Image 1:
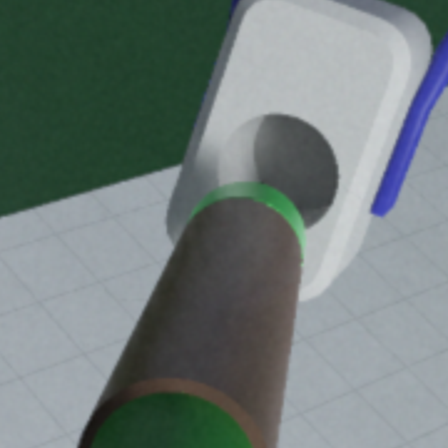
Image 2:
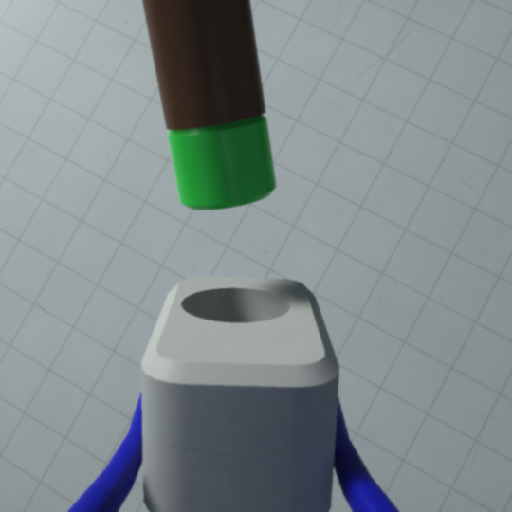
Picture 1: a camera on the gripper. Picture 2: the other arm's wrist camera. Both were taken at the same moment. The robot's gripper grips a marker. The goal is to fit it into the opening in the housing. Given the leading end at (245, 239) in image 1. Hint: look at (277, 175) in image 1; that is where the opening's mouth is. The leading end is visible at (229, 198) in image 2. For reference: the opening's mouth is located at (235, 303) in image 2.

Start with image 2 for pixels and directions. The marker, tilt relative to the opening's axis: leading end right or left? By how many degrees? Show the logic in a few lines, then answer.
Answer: Leading end at (229, 198)
20 mm back along its center line: (209, 79)
If it were straight, that would be at (231, 78)
The difference has a component of 21.4 px left
At about 6.09 px/mm, that's 21.4 / 6.09 = 3.5 mm
Its tail end leans asin(3.5 / 20) = 10° that way, so its leading end points right
So: Right, 10°
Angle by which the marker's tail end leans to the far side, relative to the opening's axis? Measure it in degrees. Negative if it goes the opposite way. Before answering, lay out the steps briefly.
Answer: If it were straight, the marker would be seen about 81° from end-on
It's seen about 78° from end-on
Its tail end leans 81 - 78 = 3° to the near side, so its leading end points to the far side
So: -3
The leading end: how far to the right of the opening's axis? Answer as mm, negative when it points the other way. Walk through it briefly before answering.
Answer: Leading end at (229, 198), opening at (235, 303)
Gap along the axis ≈ 17.1 mm
Pushed straight in, it lands at (227, 292)
Its miss has a component of 8.5 px left
Scale that way ≈ 5.74 px/mm
Offset = 8.5 / 5.74 = 1.5 mm
So: -1.5
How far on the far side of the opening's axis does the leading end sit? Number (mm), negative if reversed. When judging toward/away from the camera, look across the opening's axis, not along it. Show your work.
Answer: Image 2: leading end at (229, 198), opening at (235, 303)
Image 1: leading end at (245, 239), opening at (277, 175)
Let g be the gap along the axis, d the offset away from image 2's camera, and s the offset to the right in image 2
s ≈ -1.5 mm
In image 2 it looks 18.1 mm out along the axis: 0.95 g + 0.32 d = 18.1
In image 1 it looks 8.8 mm out along the axis: 0.28 g + 0.78 d + 0.55 s = 8.8
Solving: g = 16.9 mm, d = 6.3 mm
So: 6.3
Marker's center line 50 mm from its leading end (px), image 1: (216, 332)
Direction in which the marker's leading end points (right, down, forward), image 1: [0.13, -0.19, 0.97]
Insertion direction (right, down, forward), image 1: [0.31, -0.18, 0.93]
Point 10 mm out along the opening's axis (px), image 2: (236, 246)
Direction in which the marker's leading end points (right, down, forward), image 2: [0.16, 0.94, 0.29]
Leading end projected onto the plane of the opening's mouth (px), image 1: (274, 216)
